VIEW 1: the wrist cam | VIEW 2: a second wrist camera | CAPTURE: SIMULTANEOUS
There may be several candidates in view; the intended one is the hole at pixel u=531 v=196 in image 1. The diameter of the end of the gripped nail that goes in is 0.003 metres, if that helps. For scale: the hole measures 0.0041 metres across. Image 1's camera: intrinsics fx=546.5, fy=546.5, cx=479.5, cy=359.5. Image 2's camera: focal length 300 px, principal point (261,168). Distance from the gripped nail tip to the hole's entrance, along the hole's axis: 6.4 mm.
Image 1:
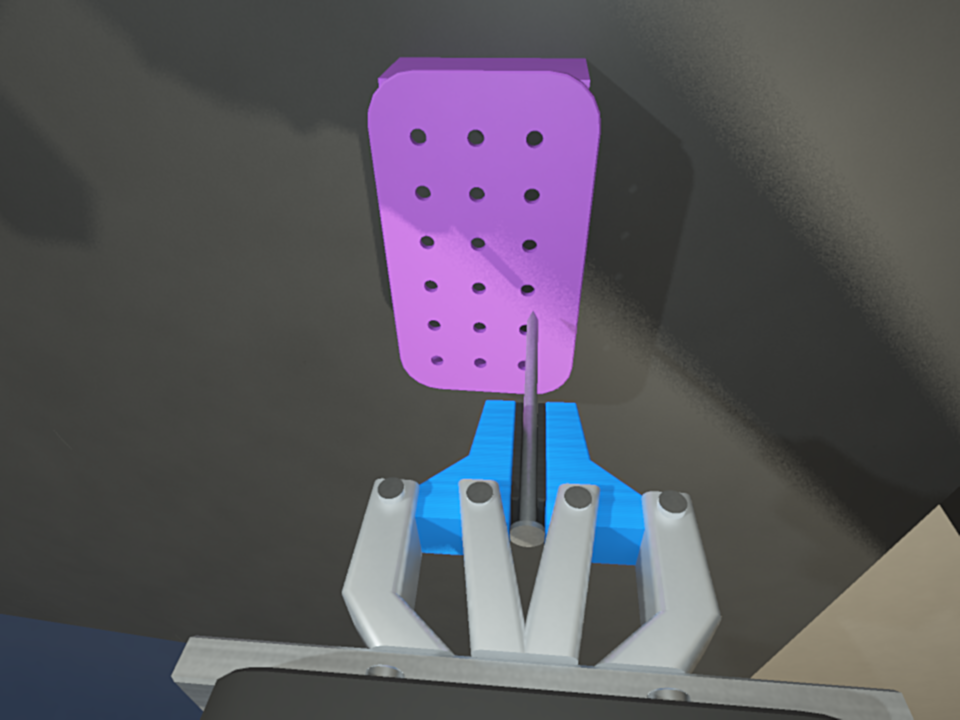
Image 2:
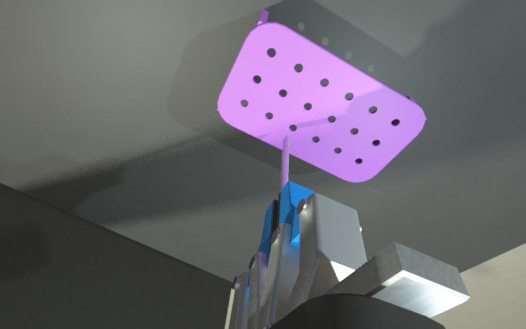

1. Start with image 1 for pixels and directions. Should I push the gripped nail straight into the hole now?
Not yet. Shift the gripped nail 2.3 mm left and 30.1 mm to the near side. Then guide it straight in.
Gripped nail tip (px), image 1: (533,311)
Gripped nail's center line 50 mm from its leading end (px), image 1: (529,450)
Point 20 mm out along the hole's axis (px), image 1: (528,233)
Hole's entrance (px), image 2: (337,150)
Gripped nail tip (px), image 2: (286,135)
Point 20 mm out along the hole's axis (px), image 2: (342,174)
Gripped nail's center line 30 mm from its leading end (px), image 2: (284,175)
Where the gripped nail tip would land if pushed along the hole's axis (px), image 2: (286,128)
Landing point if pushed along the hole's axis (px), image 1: (533,298)
